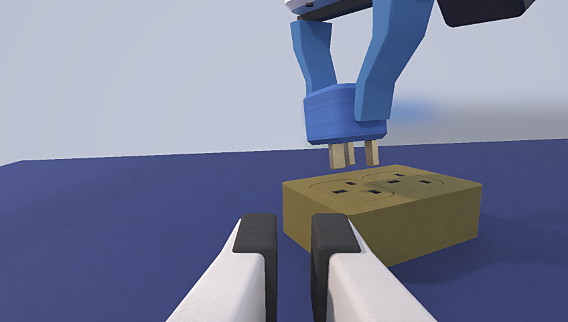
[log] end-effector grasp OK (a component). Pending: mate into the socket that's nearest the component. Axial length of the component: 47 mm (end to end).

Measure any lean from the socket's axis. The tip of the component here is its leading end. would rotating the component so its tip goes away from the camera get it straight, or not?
yes
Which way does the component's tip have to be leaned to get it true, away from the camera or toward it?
Away
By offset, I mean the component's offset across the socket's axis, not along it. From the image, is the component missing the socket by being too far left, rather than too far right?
Yes
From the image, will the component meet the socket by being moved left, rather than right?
No
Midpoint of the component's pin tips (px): [348, 167]
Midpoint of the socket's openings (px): [350, 189]
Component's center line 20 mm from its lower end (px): [345, 133]
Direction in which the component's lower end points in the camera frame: [0.10, 0.99, 0.05]
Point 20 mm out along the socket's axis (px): [350, 157]
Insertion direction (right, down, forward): [0.02, 0.98, 0.19]
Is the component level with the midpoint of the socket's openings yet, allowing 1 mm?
No
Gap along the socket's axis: 14 mm
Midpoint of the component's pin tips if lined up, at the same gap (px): [350, 167]
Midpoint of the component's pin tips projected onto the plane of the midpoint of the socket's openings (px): [347, 188]
